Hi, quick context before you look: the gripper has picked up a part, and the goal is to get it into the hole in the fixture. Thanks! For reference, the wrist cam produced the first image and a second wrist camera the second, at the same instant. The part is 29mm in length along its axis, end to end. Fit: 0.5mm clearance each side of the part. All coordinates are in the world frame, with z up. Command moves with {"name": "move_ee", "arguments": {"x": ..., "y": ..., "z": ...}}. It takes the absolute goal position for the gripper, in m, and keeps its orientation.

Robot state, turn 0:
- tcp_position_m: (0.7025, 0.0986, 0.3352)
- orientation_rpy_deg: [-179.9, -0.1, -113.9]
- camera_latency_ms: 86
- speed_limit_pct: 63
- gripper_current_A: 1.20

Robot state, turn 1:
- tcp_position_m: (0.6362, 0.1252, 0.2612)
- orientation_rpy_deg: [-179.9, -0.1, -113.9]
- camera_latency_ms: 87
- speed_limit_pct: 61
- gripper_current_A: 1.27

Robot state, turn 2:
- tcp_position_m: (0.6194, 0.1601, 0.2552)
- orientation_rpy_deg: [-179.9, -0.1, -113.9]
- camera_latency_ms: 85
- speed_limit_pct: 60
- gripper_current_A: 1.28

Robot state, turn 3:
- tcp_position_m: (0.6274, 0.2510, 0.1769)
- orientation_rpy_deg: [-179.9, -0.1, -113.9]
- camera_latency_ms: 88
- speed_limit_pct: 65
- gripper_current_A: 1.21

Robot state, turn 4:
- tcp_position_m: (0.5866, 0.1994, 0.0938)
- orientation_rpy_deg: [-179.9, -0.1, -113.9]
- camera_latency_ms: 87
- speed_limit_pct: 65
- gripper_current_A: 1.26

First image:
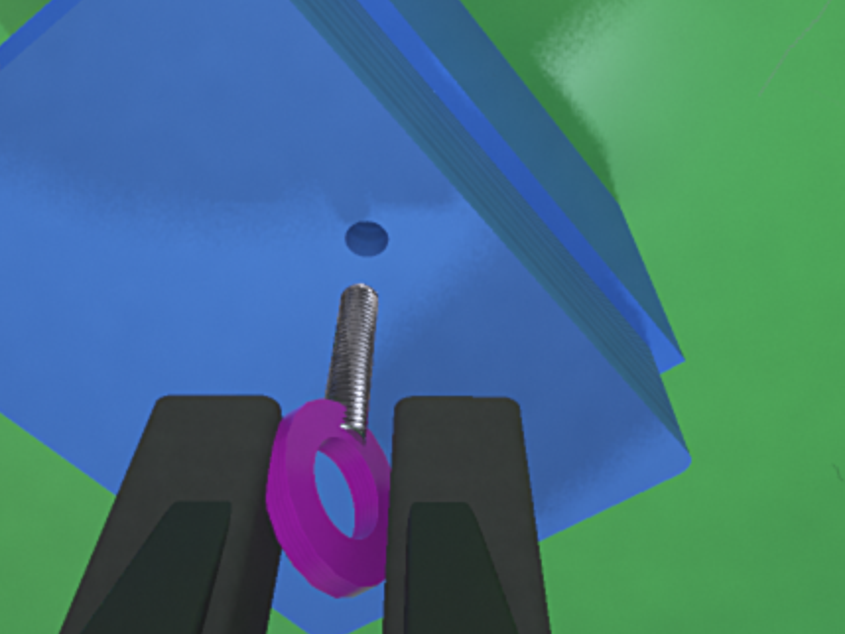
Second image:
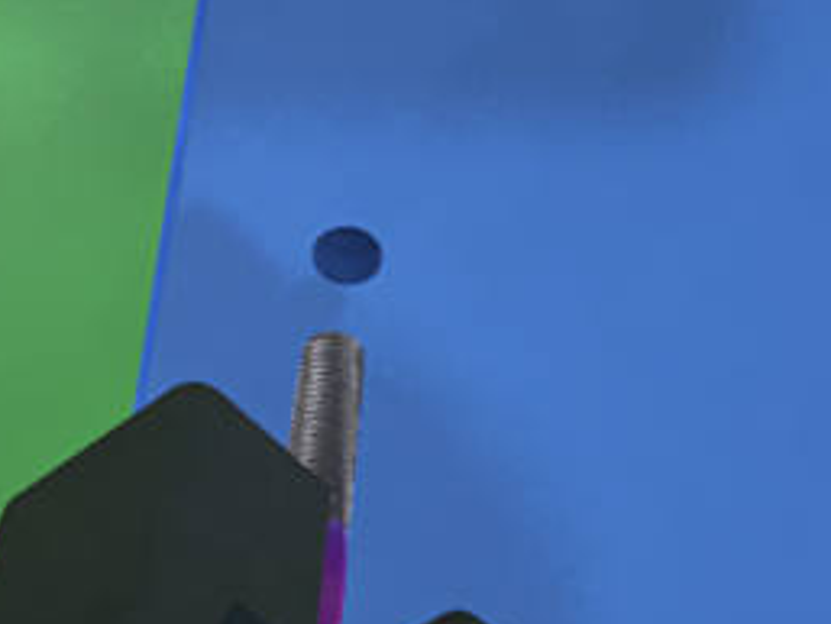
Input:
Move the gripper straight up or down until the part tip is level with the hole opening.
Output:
{"name": "move_ee", "arguments": {"x": 0.5866, "y": 0.1994, "z": 0.0836}}
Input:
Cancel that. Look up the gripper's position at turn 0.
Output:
(0.7025, 0.0986, 0.3352)
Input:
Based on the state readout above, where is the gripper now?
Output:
(0.5866, 0.1994, 0.0938)
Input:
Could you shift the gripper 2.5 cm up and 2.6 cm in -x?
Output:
{"name": "move_ee", "arguments": {"x": 0.5606, "y": 0.1994, "z": 0.1188}}
